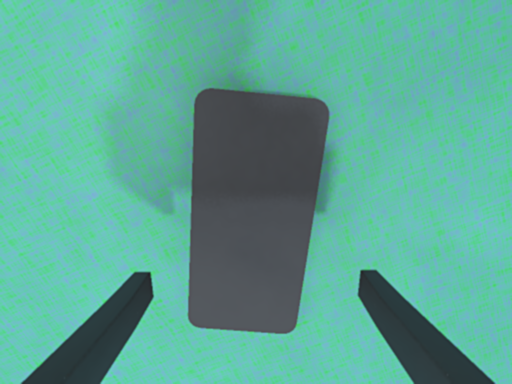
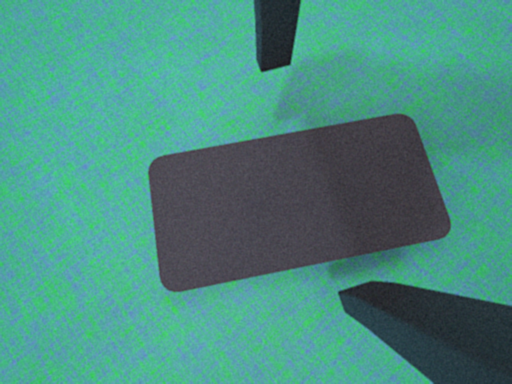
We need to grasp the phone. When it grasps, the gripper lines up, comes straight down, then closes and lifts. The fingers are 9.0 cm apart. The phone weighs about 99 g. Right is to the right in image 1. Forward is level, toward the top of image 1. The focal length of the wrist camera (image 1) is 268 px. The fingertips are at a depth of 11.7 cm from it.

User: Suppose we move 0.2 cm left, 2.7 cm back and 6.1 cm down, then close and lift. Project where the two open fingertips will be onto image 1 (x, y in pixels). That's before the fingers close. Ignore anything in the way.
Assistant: (186, 265) and (317, 264)

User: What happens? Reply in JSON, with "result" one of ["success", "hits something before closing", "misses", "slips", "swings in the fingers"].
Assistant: {"result": "success"}

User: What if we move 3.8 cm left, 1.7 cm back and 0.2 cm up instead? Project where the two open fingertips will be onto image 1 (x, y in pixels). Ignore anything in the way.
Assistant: (69, 321) and (270, 319)

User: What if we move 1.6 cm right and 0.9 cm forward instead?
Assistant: (188, 265) and (399, 264)

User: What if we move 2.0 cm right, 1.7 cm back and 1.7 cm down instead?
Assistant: (206, 294) and (381, 292)

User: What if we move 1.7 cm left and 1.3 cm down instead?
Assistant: (127, 269) and (314, 267)
